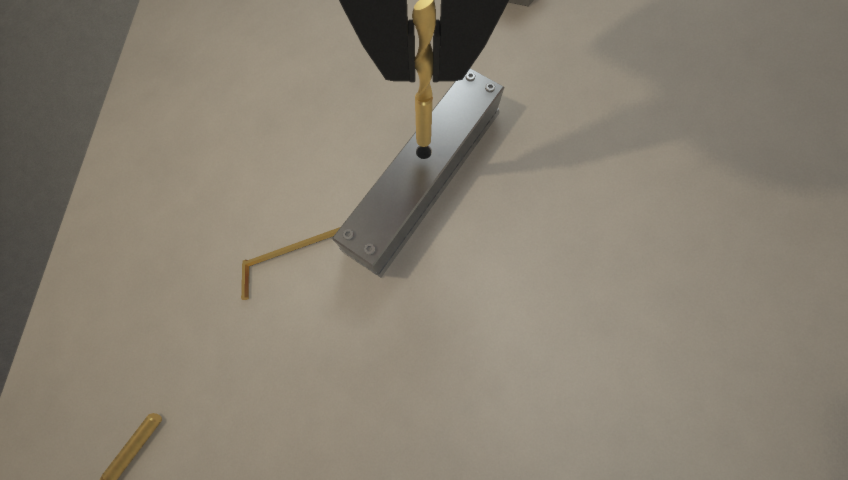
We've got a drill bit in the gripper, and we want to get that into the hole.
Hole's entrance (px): [423, 151]
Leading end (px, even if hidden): [423, 141]
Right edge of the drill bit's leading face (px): [429, 141]
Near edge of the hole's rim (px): [423, 158]
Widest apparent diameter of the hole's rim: 15 px
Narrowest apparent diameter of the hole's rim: 13 px
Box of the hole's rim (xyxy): [416, 145, 431, 158]
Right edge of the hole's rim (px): [431, 151]
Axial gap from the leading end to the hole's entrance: 9.0 mm
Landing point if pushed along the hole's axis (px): [423, 151]

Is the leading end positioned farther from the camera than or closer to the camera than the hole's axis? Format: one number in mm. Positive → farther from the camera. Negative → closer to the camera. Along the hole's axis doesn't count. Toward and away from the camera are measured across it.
0.0
